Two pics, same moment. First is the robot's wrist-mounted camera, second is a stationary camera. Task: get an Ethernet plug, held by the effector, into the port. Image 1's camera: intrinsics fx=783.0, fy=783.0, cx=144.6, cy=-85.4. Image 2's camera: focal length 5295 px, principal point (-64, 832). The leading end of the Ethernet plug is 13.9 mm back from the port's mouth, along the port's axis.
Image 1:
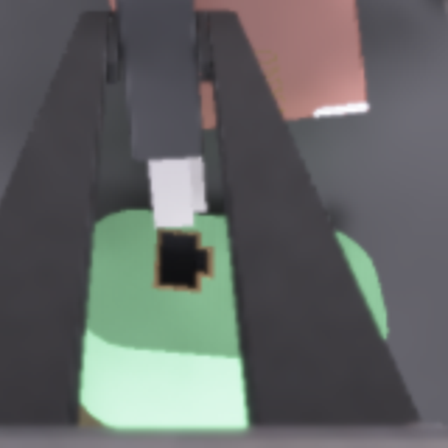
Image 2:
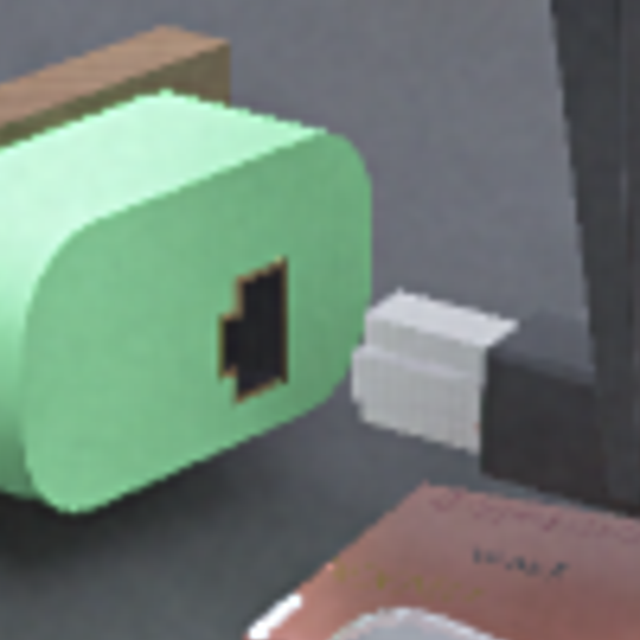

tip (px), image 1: (174, 203)
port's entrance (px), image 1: (178, 259)
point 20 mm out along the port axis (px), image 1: (185, 177)
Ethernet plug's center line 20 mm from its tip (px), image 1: (165, 109)
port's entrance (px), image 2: (259, 331)
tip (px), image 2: (378, 355)
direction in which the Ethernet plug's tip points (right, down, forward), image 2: [-0.82, -0.28, 0.50]
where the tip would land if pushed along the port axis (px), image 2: (269, 324)
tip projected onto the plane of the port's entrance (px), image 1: (169, 259)
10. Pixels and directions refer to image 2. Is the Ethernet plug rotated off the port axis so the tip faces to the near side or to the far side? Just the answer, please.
near side
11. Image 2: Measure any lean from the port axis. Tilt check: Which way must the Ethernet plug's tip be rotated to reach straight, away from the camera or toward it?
The tip must be rotated 8.0° away from the camera.
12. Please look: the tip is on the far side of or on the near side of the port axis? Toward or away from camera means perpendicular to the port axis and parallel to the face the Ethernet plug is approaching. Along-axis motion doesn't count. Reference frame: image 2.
far side
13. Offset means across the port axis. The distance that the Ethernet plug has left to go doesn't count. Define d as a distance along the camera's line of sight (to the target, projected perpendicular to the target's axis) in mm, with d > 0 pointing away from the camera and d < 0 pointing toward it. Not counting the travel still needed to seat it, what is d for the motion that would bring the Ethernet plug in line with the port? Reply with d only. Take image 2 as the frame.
-1.3
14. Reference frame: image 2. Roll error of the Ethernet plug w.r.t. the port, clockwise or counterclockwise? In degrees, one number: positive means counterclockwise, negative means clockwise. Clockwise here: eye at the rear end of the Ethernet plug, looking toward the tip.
3.5
